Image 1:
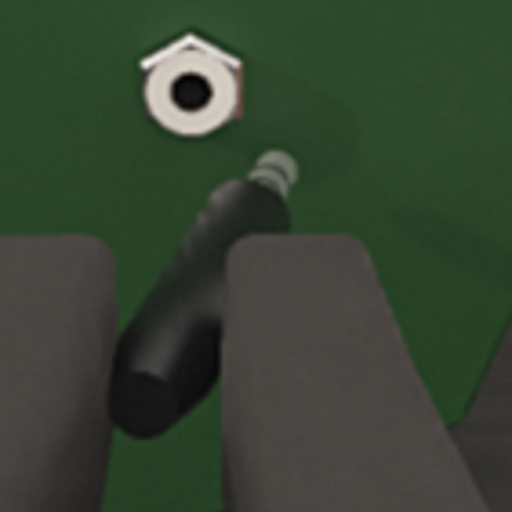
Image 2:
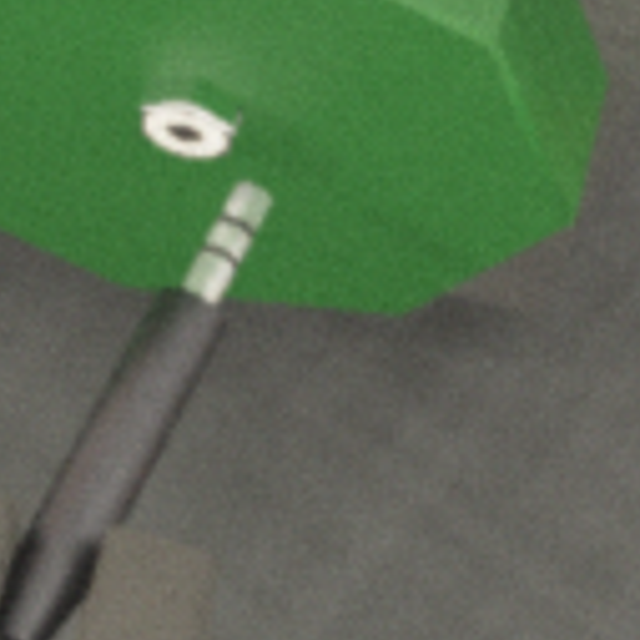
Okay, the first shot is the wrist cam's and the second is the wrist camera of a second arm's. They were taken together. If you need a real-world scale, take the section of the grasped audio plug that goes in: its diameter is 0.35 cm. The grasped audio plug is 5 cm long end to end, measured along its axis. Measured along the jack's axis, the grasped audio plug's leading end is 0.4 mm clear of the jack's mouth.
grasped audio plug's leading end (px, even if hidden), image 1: (277, 169)
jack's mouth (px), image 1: (191, 92)
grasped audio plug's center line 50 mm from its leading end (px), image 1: (142, 404)
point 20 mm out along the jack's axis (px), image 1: (182, 181)
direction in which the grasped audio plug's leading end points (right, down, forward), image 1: [0.18, -0.15, 0.97]
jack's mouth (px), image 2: (184, 133)
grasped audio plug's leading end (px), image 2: (255, 191)
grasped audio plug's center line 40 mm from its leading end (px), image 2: (64, 547)
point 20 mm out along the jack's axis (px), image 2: (125, 327)
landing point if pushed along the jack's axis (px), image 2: (256, 187)
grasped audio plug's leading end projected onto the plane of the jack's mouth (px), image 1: (277, 167)
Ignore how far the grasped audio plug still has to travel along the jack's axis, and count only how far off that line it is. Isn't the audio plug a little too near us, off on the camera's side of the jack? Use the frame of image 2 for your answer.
No
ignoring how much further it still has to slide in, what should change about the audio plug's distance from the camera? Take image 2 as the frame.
make it closer
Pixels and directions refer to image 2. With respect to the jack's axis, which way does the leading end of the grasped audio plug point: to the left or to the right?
right
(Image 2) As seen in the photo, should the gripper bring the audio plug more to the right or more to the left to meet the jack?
It should bring it more to the left.
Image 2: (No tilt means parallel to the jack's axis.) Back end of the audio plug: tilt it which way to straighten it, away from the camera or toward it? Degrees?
Away from the camera, 4°
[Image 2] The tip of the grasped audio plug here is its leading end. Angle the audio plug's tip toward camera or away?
toward
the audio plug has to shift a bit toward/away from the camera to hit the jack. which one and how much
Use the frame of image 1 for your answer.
toward, 7 mm
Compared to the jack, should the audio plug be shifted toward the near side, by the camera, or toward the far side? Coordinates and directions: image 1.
Toward the near side, 7 mm.
